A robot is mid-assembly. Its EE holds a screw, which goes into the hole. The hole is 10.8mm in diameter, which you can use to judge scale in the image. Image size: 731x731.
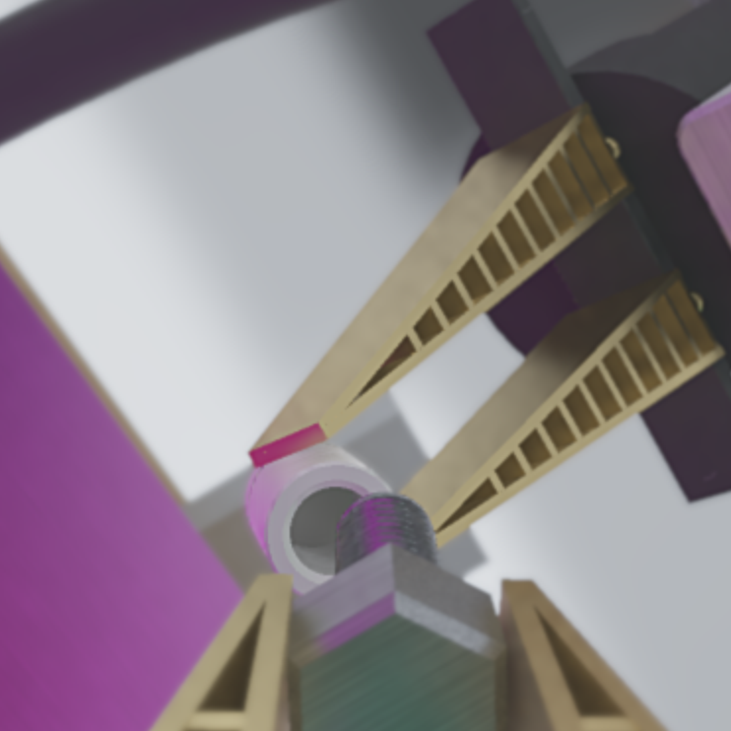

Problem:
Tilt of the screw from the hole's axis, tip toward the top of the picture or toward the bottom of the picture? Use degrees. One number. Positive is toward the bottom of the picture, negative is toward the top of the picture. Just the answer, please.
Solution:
-9
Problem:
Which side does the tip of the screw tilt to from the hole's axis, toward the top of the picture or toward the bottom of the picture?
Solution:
up
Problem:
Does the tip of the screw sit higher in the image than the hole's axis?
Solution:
yes
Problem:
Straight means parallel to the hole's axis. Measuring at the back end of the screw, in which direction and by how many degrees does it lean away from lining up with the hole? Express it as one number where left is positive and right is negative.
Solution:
+10°
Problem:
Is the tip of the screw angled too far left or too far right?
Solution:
Too far right
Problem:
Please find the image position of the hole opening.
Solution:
[335, 532]
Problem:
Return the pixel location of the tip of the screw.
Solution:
[385, 537]
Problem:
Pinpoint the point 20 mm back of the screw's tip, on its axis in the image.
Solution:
[392, 627]
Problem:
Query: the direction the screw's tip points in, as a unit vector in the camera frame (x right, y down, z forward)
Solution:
[-0.03, -0.17, 0.99]
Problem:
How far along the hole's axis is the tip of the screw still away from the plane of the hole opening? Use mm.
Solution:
27.1 mm
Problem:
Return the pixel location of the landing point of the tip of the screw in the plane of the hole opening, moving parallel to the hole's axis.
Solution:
[337, 490]
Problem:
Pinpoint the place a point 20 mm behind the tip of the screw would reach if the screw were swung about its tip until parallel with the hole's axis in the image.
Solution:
[436, 587]
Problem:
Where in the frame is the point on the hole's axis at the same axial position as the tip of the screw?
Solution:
[382, 588]
